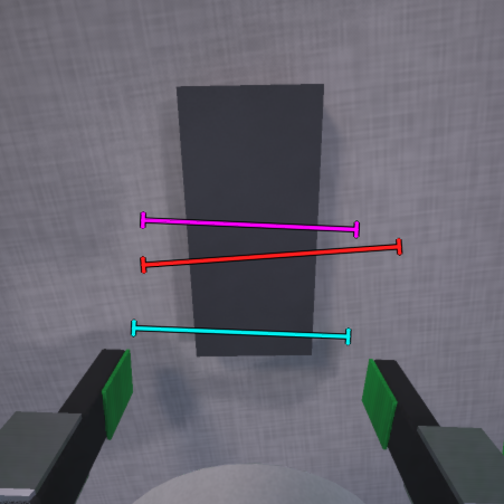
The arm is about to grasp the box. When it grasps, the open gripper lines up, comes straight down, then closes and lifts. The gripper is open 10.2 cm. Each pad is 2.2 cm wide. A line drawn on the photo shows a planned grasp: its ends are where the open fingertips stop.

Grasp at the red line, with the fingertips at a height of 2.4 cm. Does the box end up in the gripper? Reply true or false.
false
